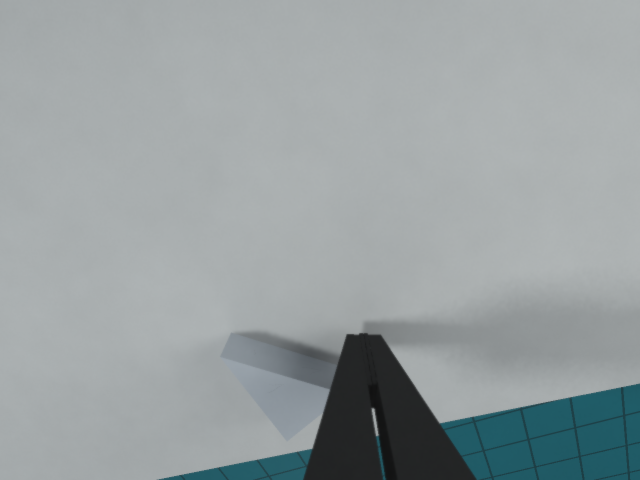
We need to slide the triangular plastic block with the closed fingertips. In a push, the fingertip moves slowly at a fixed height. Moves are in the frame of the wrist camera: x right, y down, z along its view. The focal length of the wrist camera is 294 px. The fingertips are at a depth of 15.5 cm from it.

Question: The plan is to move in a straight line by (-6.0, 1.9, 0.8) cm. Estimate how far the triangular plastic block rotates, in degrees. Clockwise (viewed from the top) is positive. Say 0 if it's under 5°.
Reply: -22
